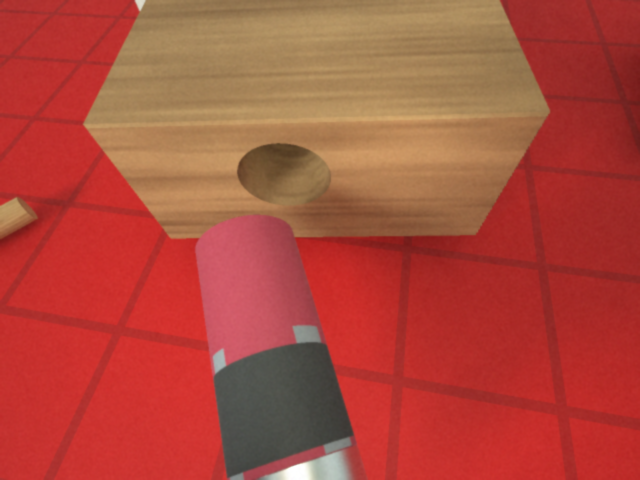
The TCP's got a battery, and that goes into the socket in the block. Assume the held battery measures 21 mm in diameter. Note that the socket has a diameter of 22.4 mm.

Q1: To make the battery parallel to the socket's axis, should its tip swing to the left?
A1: no
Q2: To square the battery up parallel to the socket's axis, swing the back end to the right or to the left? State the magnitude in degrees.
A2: left, 17 degrees
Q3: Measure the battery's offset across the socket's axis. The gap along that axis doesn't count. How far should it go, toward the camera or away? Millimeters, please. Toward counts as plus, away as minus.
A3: +2.3 mm
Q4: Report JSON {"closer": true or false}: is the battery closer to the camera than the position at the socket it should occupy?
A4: {"closer": false}
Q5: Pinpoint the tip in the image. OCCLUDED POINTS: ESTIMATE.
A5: (245,242)
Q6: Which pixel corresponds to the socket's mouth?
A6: (284,177)
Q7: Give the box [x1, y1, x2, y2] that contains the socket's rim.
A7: [237, 143, 330, 205]
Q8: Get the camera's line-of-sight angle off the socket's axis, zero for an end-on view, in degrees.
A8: 50 degrees
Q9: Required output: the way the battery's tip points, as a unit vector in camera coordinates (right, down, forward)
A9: [-0.28, -0.83, 0.49]
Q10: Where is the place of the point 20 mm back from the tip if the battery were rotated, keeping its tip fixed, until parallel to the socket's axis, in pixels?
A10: (233,334)
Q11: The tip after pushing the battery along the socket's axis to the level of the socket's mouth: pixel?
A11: (254,179)
